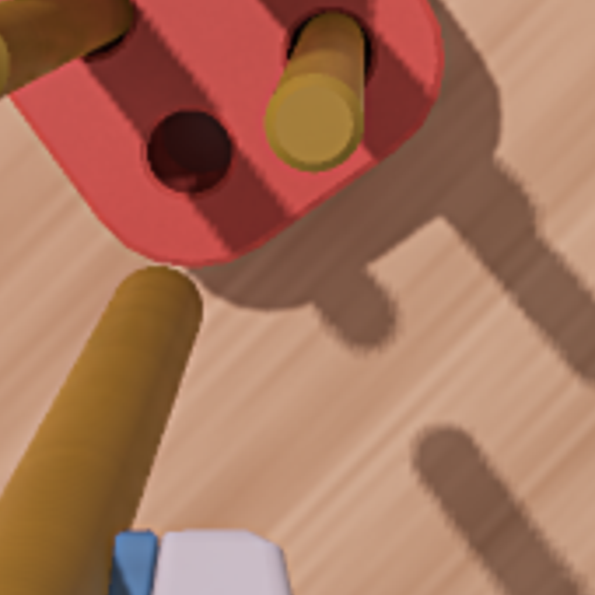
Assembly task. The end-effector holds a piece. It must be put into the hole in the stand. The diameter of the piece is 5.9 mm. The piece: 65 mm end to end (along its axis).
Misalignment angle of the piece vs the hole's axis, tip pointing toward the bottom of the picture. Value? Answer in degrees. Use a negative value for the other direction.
-2
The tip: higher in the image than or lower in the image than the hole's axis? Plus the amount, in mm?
4.7 mm lower
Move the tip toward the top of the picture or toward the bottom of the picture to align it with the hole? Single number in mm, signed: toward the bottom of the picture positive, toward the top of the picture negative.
-4.7
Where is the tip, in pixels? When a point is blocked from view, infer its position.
(158, 308)
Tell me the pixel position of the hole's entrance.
(189, 152)
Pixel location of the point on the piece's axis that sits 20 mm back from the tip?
(117, 400)
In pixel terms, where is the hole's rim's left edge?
(146, 153)
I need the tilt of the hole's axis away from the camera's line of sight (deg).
9
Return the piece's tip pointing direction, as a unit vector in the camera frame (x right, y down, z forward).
[-0.11, -0.07, 0.99]
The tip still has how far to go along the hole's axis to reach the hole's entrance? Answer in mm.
Unclear from nearly end-on: about 33 to 51 mm. A look from the side would help.
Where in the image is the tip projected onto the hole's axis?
(129, 237)
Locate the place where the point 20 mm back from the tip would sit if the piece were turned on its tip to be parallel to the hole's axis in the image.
(116, 389)
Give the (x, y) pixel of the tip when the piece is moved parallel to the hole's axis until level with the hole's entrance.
(210, 205)
